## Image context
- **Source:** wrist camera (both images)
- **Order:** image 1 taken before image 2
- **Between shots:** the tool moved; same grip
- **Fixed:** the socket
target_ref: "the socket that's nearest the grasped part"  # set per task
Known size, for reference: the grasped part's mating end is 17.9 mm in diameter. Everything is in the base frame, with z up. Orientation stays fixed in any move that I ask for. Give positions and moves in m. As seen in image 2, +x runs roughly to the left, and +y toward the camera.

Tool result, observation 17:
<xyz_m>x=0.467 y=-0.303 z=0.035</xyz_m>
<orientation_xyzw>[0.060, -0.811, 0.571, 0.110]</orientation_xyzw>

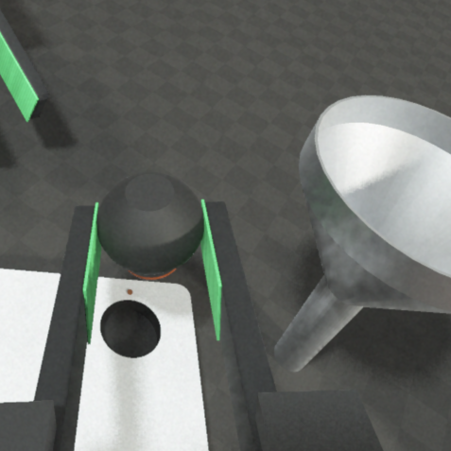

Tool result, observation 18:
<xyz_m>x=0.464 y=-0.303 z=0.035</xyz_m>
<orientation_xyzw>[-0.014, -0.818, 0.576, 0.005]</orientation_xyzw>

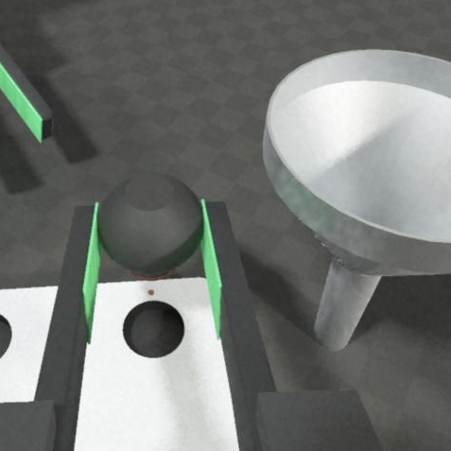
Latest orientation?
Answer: [-0.014, -0.818, 0.576, 0.005]

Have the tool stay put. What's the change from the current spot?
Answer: x=0.000 y=0.000 z=0.000

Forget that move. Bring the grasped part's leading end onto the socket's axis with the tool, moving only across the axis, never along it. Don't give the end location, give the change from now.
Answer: x=0.000 y=0.006 z=0.000
